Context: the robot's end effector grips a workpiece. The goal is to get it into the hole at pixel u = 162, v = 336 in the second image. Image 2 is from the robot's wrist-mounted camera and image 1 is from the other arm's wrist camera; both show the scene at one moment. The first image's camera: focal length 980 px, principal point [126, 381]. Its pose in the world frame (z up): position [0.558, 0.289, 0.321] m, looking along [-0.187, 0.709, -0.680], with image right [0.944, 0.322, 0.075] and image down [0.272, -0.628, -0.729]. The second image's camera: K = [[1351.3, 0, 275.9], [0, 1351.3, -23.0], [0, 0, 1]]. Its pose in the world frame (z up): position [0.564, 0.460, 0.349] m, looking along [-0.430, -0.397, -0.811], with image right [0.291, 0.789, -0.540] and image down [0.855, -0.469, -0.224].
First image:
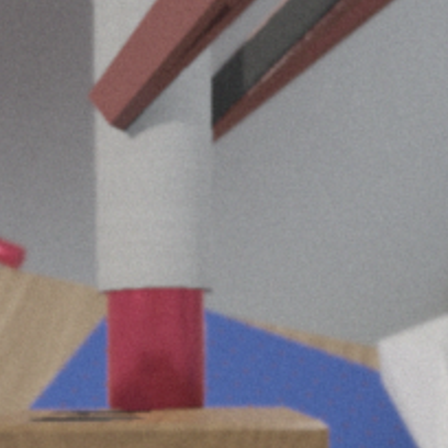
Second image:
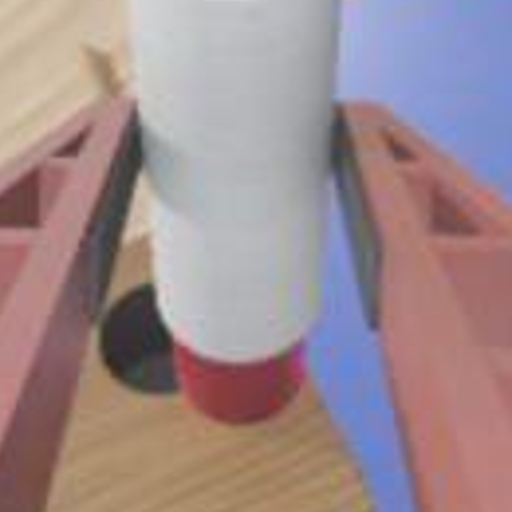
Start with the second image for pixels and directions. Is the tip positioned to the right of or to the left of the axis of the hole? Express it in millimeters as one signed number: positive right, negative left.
8.0

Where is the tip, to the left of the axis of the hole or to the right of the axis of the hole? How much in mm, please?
Right, 8.0 mm

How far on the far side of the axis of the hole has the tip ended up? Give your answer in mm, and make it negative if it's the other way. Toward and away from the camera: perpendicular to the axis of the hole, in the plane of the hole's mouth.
-4.5

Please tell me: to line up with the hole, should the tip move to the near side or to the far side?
Far side
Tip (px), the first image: [156, 408]
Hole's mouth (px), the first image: [102, 412]
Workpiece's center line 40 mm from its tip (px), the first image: [153, 114]
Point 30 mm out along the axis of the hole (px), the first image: [98, 182]
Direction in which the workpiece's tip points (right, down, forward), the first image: [0.01, 1.00, 0.01]
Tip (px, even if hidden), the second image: [241, 368]
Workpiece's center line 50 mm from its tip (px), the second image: [236, 51]
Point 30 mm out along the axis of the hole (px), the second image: [144, 167]
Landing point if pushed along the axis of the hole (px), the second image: [241, 368]
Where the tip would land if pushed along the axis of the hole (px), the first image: [156, 409]

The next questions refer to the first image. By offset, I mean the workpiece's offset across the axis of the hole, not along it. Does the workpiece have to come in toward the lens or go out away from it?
in

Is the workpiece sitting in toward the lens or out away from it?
out
